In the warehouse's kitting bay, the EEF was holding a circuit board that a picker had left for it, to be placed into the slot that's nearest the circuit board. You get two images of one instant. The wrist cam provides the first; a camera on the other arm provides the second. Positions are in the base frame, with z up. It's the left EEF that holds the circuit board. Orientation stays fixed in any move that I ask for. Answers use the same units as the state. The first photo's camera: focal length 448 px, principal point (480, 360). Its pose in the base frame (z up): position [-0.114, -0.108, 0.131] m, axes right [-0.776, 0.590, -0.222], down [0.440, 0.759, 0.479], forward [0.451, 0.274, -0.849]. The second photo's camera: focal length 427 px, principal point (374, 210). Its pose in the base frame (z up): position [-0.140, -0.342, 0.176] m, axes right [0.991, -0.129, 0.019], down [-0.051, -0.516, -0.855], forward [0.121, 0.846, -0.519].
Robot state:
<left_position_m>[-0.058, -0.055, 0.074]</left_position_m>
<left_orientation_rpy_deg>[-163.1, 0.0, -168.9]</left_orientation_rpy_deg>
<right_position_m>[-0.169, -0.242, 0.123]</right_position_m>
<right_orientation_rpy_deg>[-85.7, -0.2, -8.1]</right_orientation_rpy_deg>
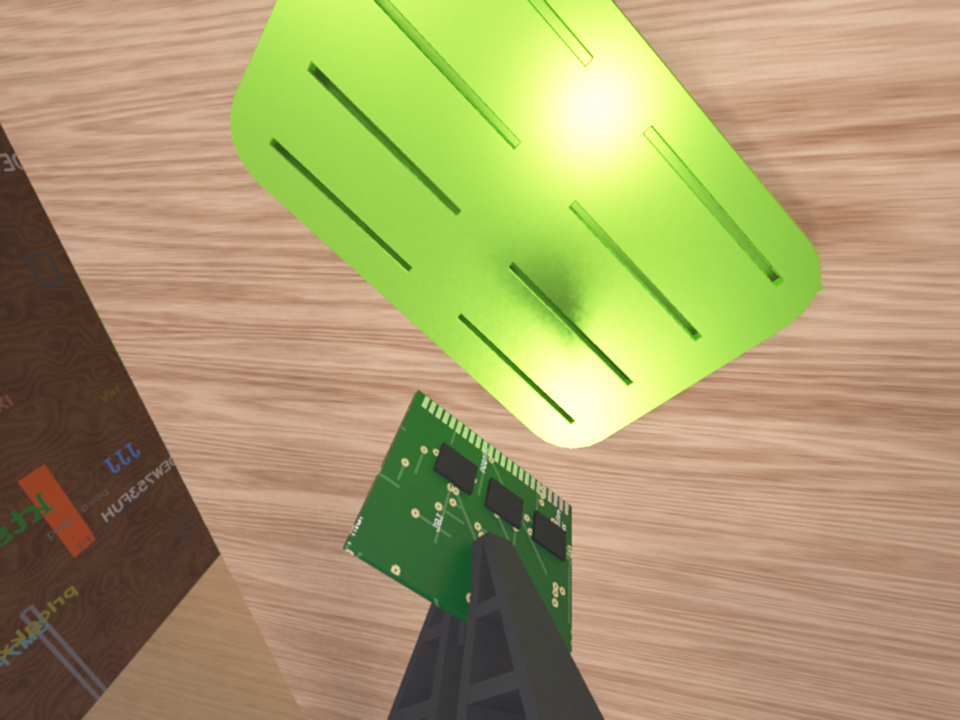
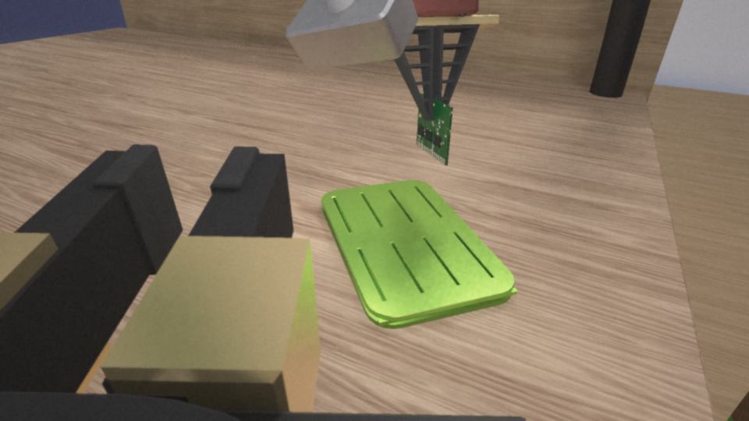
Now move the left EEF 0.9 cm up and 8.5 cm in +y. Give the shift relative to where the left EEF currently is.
[0.000, 0.085, 0.009]
